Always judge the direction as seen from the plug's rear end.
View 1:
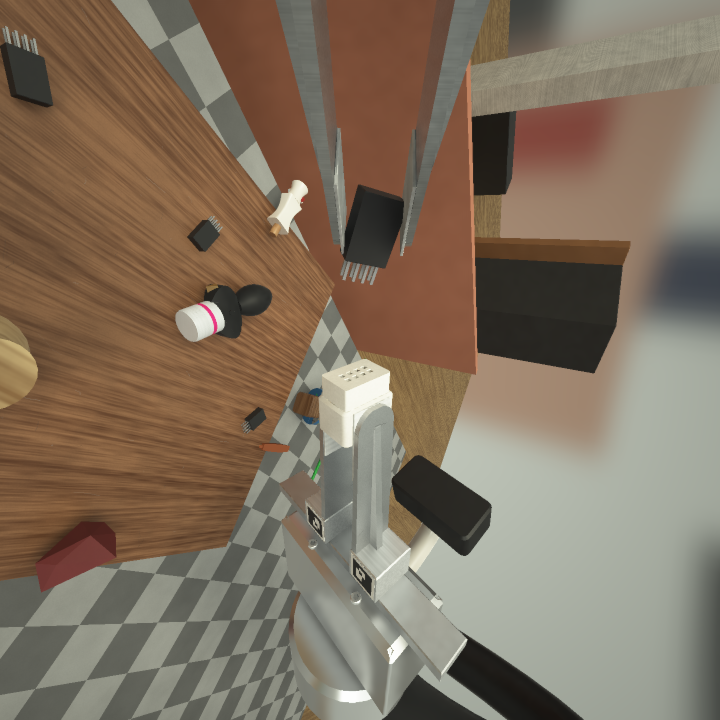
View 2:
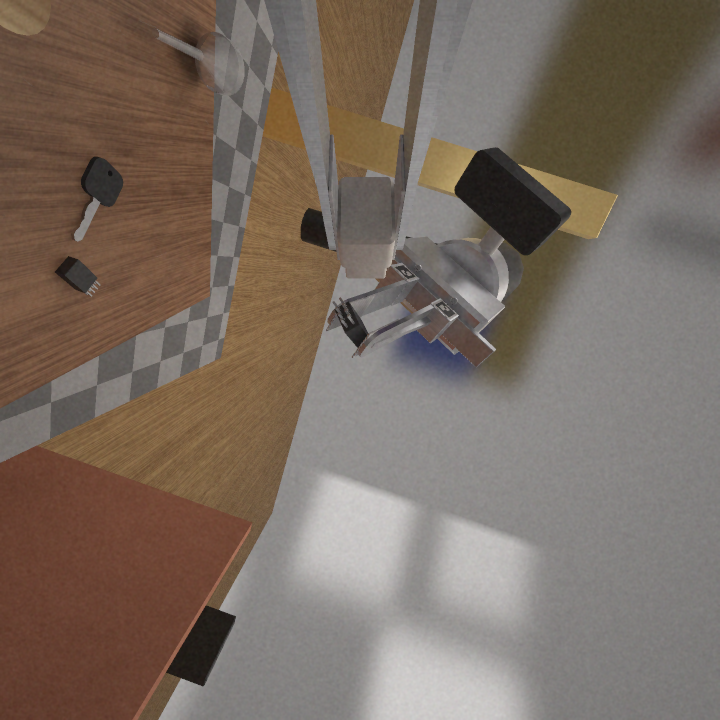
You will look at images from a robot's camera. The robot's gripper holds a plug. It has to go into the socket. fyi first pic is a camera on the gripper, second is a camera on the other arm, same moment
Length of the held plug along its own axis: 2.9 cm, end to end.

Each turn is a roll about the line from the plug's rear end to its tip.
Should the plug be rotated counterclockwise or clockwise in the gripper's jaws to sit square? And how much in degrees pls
Clockwise, 17.8°
